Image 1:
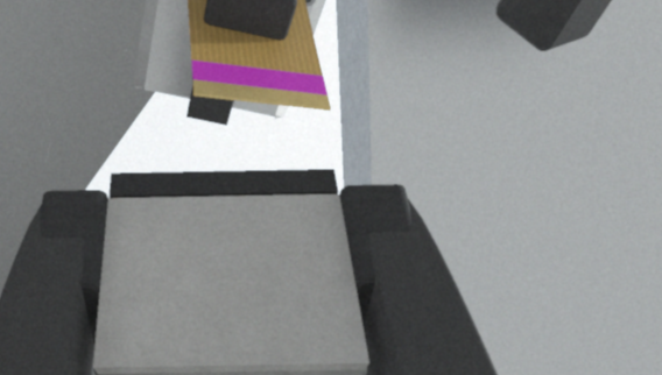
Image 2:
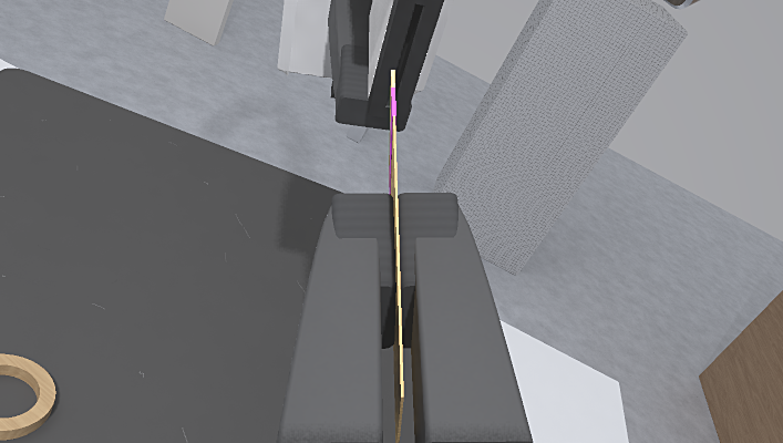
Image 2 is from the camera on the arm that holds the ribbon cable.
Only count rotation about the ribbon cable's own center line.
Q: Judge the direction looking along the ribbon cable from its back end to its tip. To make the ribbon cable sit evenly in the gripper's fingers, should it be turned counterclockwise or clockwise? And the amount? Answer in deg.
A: 0.0 degrees

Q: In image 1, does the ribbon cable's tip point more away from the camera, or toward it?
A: toward
